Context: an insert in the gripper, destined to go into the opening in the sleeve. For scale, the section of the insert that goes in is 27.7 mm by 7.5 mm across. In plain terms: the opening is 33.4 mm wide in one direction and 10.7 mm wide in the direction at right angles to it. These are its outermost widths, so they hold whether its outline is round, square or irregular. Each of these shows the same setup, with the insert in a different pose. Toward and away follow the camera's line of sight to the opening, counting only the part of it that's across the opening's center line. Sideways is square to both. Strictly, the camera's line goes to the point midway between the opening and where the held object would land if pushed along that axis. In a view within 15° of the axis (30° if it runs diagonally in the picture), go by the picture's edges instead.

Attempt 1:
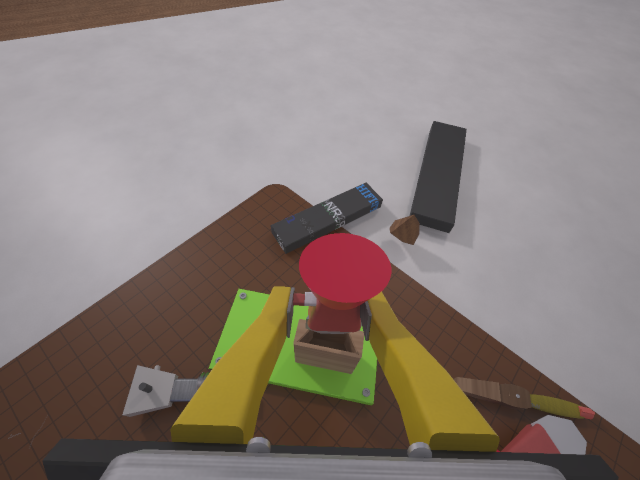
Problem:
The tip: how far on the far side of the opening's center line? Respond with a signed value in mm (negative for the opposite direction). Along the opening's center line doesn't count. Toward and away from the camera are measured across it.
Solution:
1.1

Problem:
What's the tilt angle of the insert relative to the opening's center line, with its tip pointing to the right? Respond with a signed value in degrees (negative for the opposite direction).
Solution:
0

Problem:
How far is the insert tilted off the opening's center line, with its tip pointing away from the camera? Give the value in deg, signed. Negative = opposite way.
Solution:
0
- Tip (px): (330, 330)
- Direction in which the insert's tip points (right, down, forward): [-0.05, 0.57, 0.82]
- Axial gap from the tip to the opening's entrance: 9.0 mm

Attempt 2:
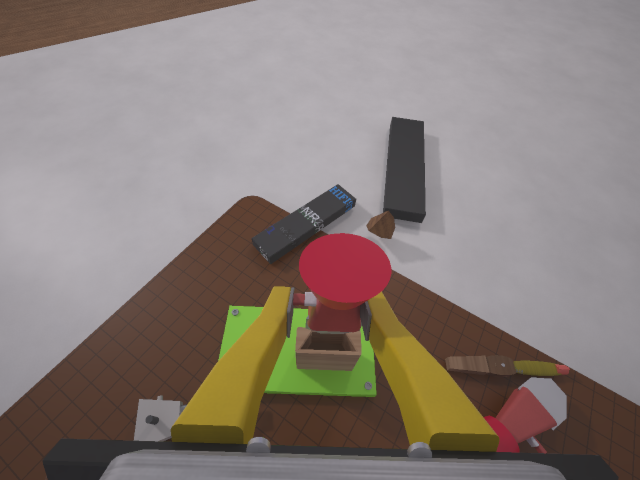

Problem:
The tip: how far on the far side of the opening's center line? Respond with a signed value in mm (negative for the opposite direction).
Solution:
0.0

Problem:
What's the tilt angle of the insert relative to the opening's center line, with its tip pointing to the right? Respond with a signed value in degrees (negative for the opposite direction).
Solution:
0

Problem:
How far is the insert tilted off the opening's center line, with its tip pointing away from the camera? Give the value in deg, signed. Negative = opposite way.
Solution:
0
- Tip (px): (330, 330)
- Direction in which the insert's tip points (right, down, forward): [-0.05, 0.57, 0.82]
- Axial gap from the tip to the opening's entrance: 18.2 mm

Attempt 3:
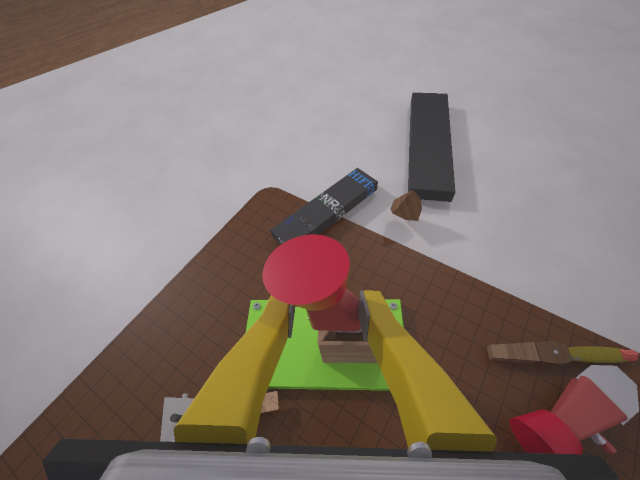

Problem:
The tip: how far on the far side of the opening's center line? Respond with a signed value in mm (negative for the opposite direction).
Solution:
0.0

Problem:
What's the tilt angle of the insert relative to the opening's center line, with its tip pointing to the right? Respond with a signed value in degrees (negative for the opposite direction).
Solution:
13
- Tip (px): (347, 329)
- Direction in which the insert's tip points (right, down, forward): [0.28, 0.54, 0.79]
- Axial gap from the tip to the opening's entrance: 1.9 mm

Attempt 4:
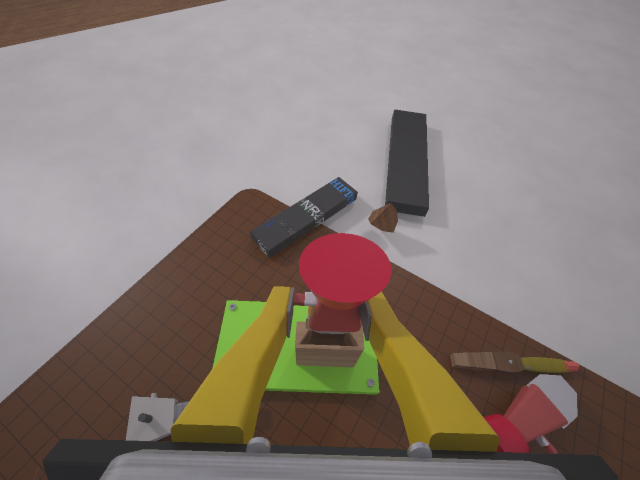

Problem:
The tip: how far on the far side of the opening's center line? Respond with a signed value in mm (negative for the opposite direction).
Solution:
-0.1

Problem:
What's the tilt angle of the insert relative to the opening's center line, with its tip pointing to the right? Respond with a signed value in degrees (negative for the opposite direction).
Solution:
0

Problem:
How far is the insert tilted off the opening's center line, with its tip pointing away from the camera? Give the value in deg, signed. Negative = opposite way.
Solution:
0
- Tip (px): (330, 330)
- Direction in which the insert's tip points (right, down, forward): [-0.05, 0.57, 0.82]
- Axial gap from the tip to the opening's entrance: 8.3 mm

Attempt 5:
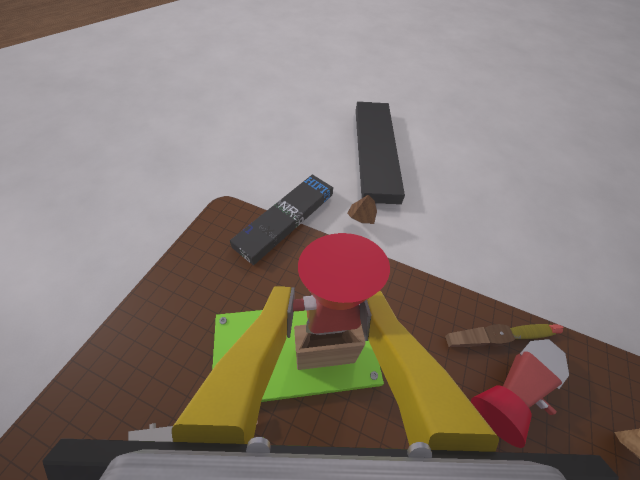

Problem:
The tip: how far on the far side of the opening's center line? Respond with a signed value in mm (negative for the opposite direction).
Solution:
0.6

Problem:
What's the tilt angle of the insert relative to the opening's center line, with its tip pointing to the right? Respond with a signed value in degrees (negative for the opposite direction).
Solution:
0

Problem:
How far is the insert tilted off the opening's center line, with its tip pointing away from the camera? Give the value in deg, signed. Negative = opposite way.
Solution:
0
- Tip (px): (330, 330)
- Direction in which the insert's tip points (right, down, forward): [-0.05, 0.57, 0.82]
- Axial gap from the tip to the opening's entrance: 5.9 mm

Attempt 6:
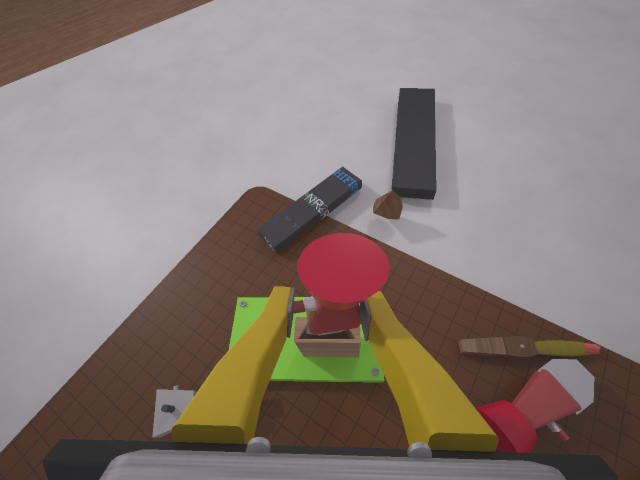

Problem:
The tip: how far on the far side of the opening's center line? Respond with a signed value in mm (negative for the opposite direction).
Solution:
-4.7

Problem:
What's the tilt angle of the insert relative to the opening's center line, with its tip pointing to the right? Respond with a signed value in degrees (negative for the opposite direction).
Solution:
-8

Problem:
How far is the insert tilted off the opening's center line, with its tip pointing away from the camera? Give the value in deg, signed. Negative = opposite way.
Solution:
-1
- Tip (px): (329, 330)
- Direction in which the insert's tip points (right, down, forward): [-0.05, 0.57, 0.82]
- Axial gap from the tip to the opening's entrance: 12.5 mm

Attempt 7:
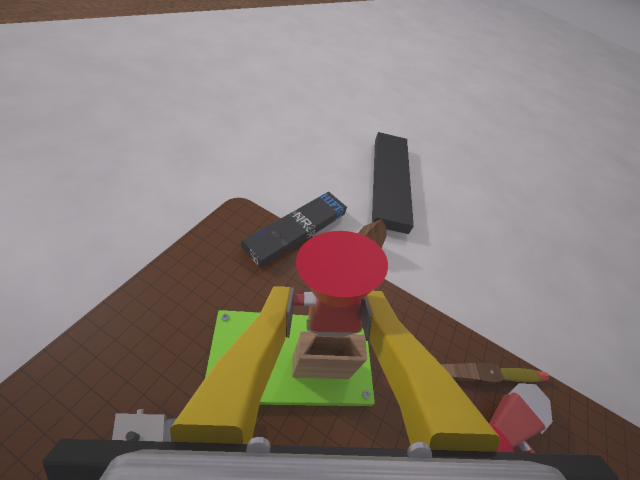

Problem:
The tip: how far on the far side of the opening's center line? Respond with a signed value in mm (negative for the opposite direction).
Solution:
0.4

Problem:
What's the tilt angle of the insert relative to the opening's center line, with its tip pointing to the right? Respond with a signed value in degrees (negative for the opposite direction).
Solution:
7

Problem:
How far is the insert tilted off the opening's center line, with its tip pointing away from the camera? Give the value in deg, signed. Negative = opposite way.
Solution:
5
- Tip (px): (332, 333)
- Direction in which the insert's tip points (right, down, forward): [-0.02, 0.60, 0.80]
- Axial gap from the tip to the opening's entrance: 12.7 mm

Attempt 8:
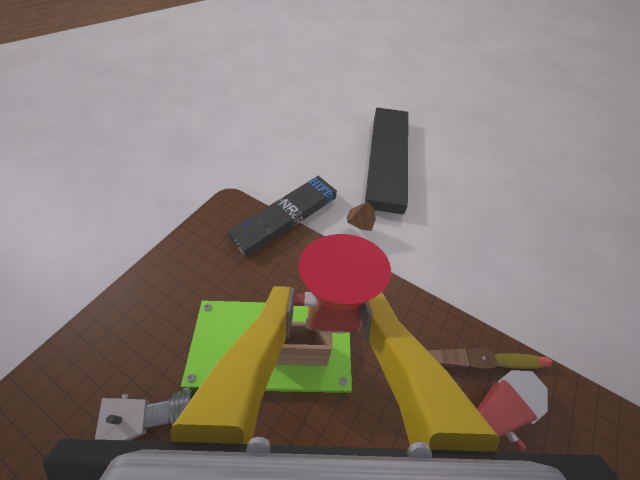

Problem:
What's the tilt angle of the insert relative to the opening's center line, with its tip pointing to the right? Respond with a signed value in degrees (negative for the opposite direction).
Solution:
0

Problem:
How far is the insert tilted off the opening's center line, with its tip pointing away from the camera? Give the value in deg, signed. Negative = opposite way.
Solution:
0
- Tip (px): (331, 330)
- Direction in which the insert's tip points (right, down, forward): [-0.05, 0.56, 0.83]
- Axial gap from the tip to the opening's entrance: 9.1 mm
